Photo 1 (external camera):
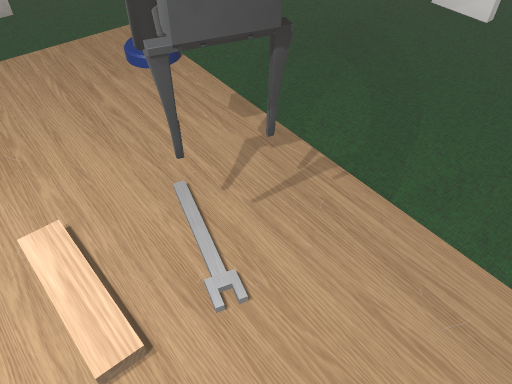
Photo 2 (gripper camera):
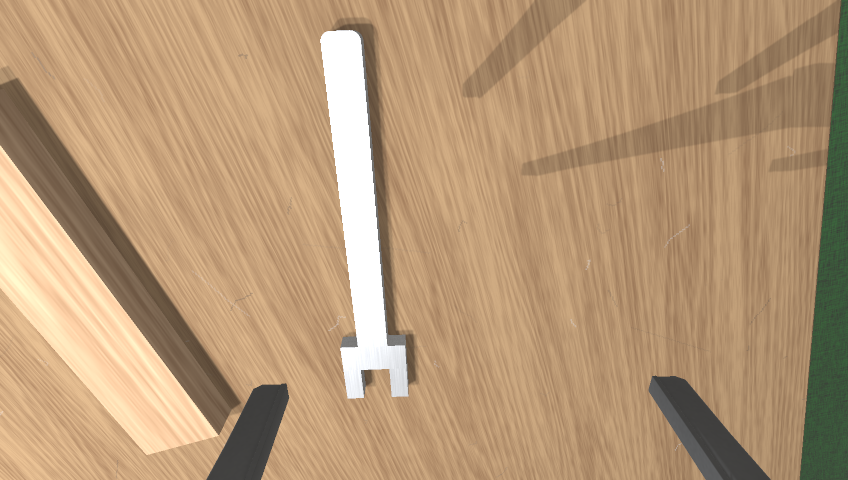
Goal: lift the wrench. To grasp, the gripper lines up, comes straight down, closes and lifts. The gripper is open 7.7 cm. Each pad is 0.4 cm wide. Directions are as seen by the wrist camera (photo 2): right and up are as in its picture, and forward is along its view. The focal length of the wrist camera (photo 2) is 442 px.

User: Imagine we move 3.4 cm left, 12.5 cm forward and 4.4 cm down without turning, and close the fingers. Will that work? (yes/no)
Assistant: yes
